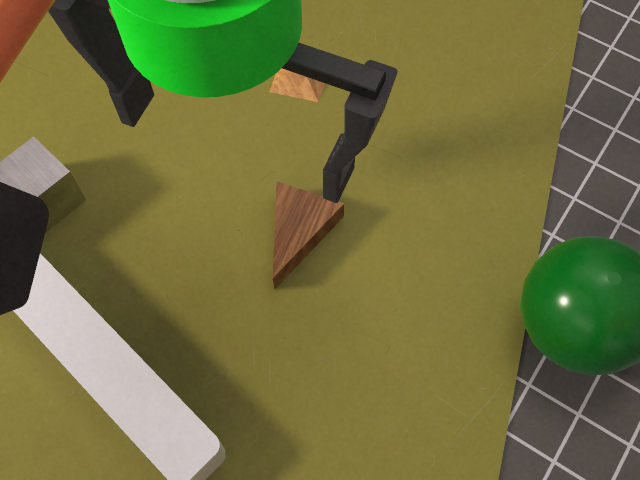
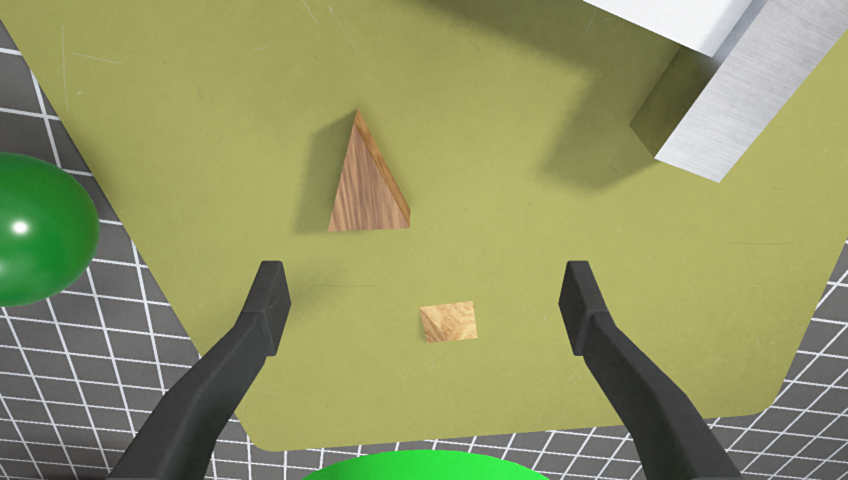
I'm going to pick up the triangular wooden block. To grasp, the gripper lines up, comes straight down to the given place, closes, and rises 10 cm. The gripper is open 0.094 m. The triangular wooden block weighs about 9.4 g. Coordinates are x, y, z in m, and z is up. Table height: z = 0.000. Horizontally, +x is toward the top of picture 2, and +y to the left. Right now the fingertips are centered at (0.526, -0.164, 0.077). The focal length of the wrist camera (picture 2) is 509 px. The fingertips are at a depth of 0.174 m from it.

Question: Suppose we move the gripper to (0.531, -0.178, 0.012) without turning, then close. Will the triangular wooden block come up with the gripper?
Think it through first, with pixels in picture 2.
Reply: Open fingertips: (350, 176) and (564, 176)
Their height above the table: 0.012 m
Way in: a finger hits the triangular wooden block at (344, 160).
Answer: No.

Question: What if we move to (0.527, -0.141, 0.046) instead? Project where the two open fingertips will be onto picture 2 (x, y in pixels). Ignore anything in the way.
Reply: (243, 228) and (485, 228)
